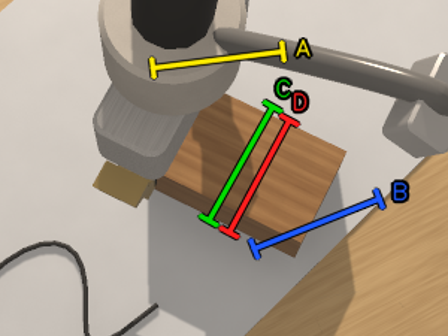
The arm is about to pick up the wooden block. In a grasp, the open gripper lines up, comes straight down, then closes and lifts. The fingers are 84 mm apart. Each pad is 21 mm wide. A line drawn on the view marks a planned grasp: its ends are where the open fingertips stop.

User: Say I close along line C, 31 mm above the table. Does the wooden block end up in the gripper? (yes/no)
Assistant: yes
